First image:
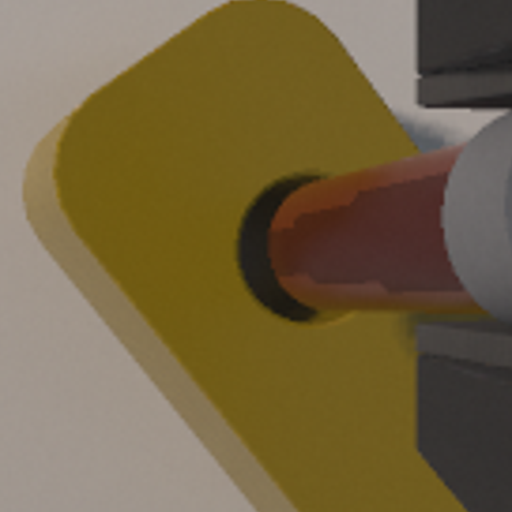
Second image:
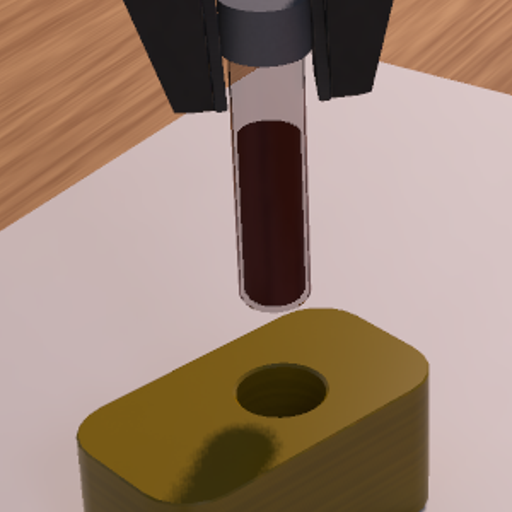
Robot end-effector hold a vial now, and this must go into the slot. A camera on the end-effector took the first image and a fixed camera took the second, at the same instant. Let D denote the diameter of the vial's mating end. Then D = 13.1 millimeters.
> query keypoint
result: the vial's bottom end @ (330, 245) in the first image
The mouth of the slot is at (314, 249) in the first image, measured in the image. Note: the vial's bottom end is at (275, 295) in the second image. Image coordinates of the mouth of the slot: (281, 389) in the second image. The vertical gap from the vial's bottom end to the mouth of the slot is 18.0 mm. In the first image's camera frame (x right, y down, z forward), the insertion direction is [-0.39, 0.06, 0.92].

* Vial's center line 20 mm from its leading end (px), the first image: (400, 237)
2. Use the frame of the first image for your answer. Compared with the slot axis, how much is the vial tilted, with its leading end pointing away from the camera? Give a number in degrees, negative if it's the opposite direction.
0
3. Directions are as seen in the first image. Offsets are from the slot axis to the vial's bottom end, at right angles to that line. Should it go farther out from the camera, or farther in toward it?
Farther out from the camera, 3.8 mm.
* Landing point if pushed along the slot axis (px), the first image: (280, 251)
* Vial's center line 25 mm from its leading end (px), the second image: (270, 174)
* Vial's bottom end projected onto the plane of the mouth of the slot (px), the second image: (278, 378)
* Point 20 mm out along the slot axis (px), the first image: (373, 242)
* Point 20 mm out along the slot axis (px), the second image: (277, 297)
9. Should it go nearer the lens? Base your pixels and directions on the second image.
Yes
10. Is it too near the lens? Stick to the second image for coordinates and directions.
No
